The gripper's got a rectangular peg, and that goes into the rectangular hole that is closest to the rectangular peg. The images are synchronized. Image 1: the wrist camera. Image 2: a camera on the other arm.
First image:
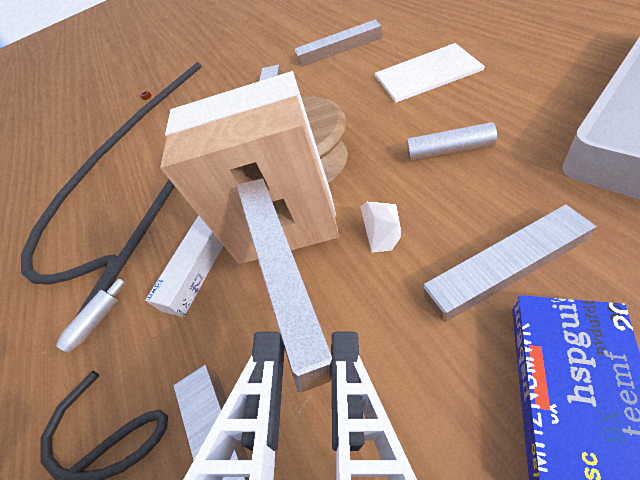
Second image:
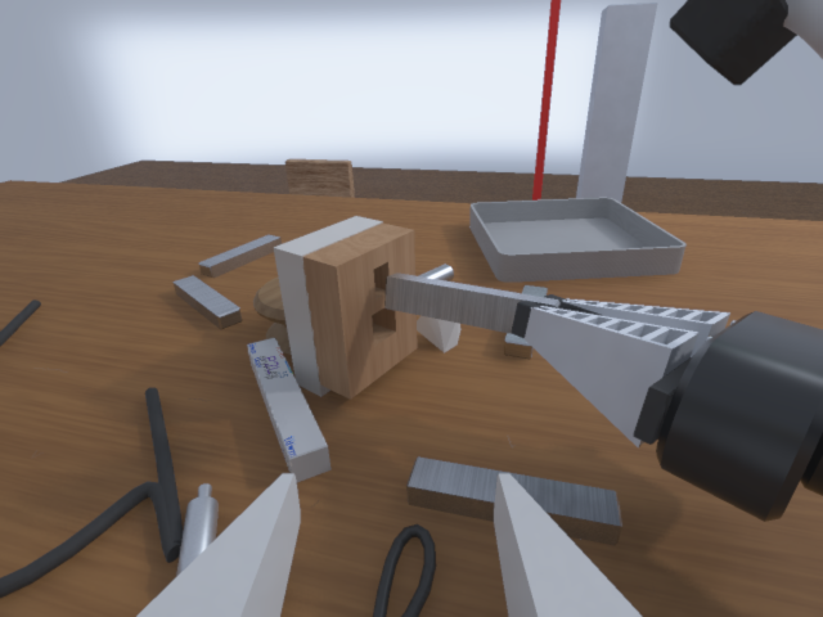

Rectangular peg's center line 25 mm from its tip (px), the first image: (266, 234)
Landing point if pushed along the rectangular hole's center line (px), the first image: (252, 186)
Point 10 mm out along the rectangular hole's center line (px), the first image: (251, 195)

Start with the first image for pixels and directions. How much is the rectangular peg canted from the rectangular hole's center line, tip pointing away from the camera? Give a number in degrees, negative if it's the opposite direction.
4

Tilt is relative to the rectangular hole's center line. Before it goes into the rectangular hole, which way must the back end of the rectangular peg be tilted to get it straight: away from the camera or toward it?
The back end must be tilted 4° away from the camera.

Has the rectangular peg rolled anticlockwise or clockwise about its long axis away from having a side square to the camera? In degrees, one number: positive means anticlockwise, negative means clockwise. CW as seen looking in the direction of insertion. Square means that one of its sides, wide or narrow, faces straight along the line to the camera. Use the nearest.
-4
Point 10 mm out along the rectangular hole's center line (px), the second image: (396, 285)

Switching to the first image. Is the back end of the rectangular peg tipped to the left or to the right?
right

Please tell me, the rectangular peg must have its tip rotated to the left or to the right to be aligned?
To the right.

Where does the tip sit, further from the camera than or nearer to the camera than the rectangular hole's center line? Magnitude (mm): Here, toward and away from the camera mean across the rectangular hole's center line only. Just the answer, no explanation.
4 mm further

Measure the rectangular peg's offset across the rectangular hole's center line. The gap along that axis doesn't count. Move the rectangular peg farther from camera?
No
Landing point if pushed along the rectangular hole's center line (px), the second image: (381, 287)
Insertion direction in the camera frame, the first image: [-0.15, -0.77, 0.62]

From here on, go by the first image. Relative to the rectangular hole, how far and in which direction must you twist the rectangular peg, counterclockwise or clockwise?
Twist it 13° counterclockwise.

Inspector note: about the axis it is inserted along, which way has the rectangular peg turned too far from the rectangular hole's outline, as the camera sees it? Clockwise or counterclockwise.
clockwise
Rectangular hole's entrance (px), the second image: (382, 280)
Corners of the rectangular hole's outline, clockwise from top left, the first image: (229, 169), (255, 161), (270, 189), (246, 196)
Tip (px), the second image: (389, 290)
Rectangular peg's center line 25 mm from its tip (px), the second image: (433, 298)
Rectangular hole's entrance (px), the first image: (250, 180)
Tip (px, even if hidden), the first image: (252, 194)

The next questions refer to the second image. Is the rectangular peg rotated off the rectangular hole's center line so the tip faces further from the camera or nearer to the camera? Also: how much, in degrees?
10 degrees nearer

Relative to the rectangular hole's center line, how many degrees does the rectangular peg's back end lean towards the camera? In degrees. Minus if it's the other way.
-10
